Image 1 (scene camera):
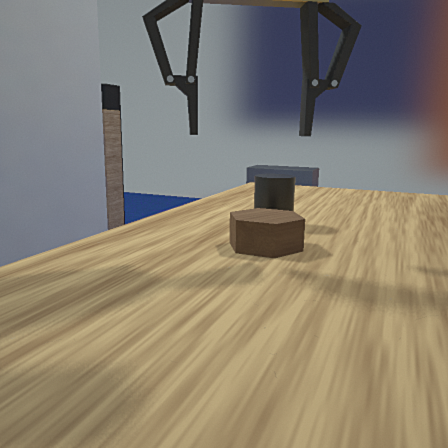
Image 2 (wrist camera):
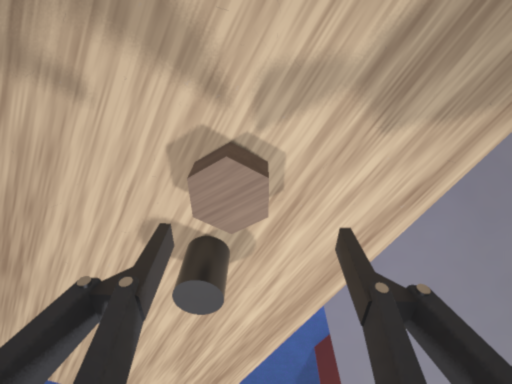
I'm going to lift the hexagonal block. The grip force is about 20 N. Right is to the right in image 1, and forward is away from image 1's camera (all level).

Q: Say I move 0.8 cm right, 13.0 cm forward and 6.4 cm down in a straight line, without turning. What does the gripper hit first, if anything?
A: The plastic cylinder
